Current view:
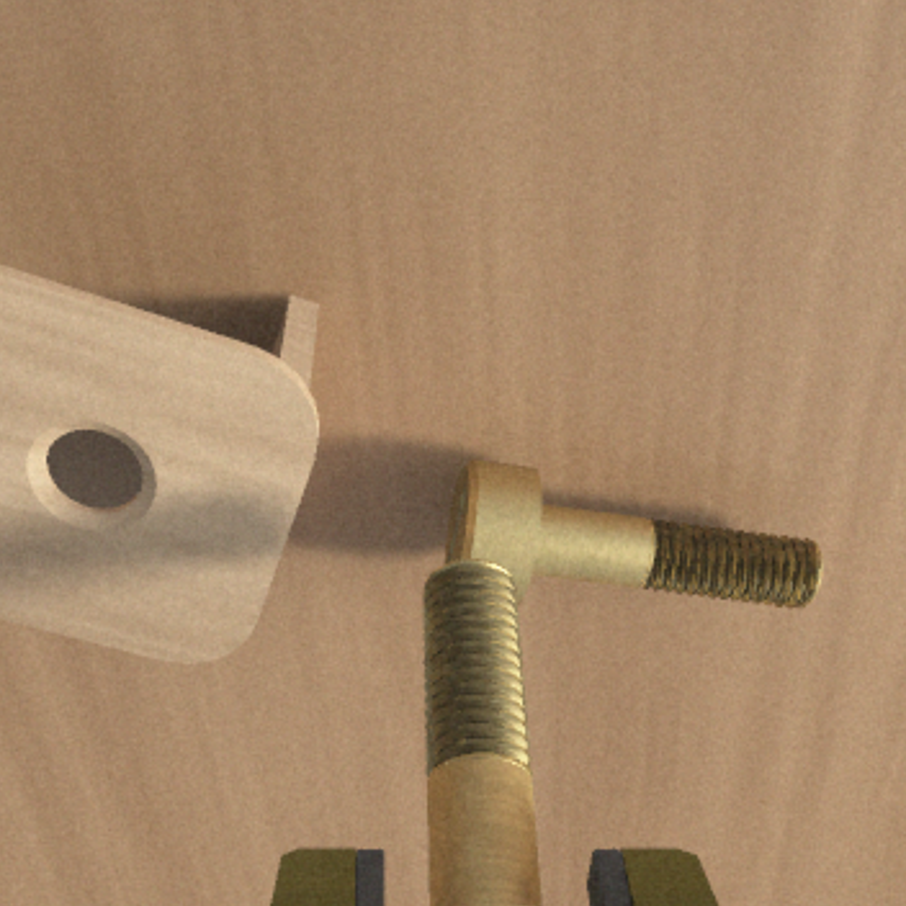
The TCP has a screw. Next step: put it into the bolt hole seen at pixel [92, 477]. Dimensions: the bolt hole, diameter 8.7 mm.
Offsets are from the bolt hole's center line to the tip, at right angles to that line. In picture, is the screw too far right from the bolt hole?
Yes
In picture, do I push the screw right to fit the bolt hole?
No
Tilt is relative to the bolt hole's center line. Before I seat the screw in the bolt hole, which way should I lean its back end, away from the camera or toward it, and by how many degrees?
Toward the camera, by 13 degrees.
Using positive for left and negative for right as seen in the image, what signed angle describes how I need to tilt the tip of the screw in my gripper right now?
-2°
